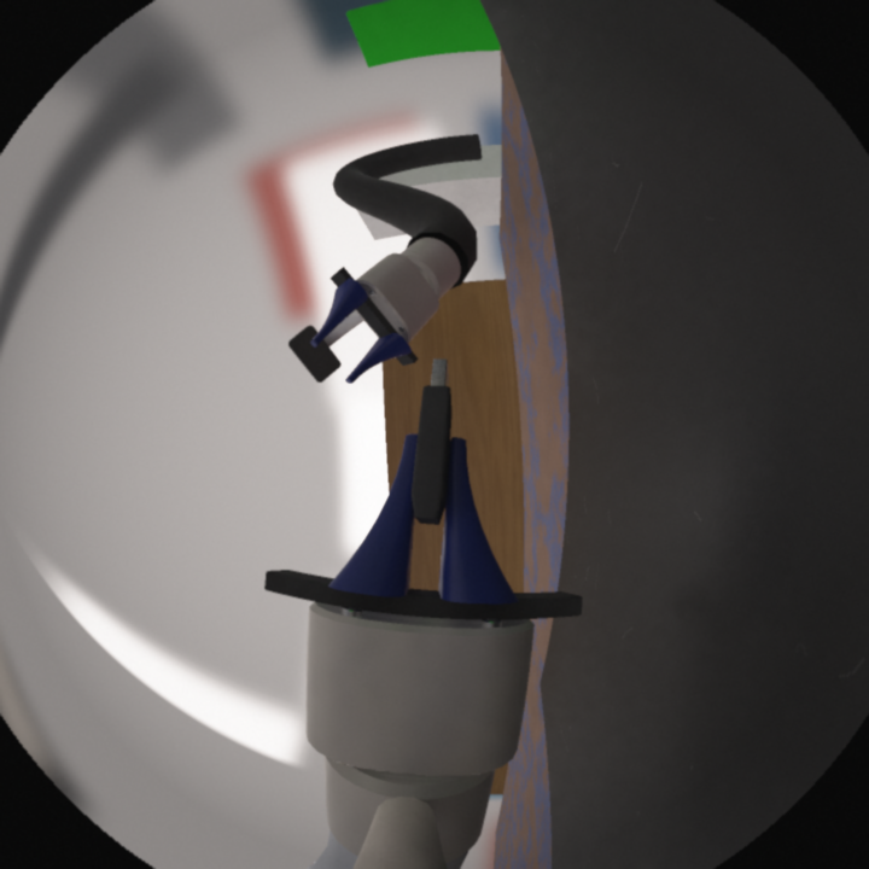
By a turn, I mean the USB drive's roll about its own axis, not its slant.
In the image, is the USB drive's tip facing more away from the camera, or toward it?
away
